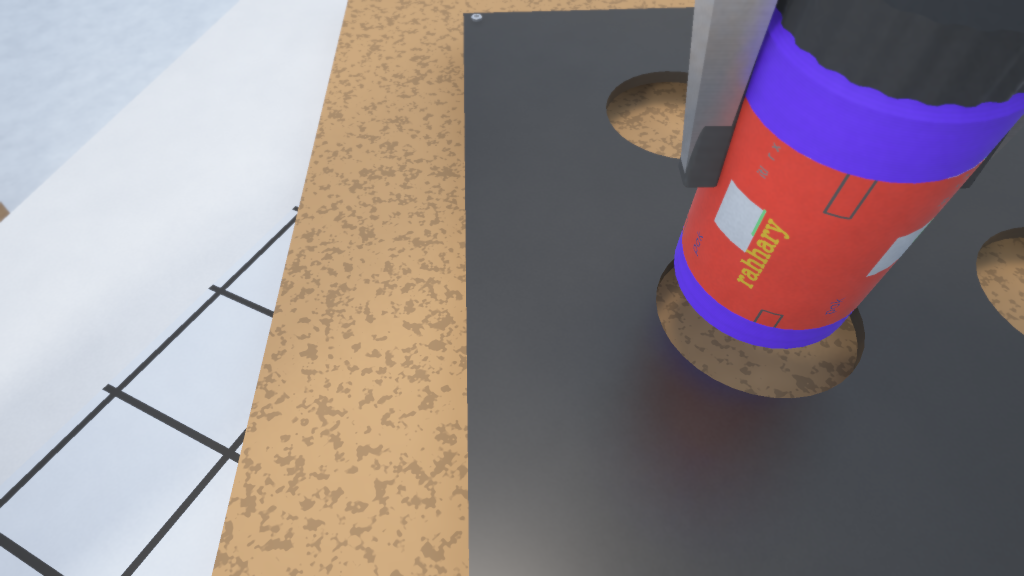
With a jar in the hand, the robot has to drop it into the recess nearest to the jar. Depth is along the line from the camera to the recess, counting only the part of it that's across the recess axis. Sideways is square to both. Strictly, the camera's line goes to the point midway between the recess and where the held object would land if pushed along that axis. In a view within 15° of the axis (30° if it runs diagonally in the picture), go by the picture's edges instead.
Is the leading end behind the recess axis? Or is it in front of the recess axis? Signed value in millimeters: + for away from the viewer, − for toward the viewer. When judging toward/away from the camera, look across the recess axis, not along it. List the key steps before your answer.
Leading end at [759, 276], recess at [757, 310]
Gap along the axis ≈ 6.3 mm
Pushed straight in, it lands at [752, 292]
Its miss has a component of 14.2 px away from the viewer
Scale that way ≈ 2.82 px/mm
Offset = 14.2 / 2.82 = 5.0 mm
Final answer: 5.0
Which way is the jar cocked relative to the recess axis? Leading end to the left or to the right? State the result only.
Left
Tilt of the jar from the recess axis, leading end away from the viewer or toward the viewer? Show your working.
If it were straight, the jar would be seen about 46° from end-on
It's seen about 40° from end-on
Its back end leans 46 - 40 = 6° toward the viewer, so its leading end points away from the viewer
Final answer: Away
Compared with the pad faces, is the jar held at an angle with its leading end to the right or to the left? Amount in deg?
1° left
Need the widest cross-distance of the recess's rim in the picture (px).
216
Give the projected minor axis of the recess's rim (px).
149
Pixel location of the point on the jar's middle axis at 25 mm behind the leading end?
[796, 212]
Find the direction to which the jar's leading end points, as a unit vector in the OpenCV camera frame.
[-0.01, 0.55, 0.83]
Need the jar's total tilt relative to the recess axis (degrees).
7
